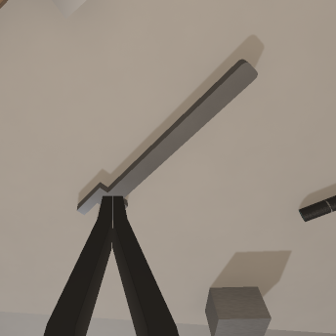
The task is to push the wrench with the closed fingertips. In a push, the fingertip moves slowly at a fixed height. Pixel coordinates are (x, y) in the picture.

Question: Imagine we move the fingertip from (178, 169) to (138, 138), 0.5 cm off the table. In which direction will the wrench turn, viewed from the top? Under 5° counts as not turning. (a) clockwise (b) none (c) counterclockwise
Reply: c
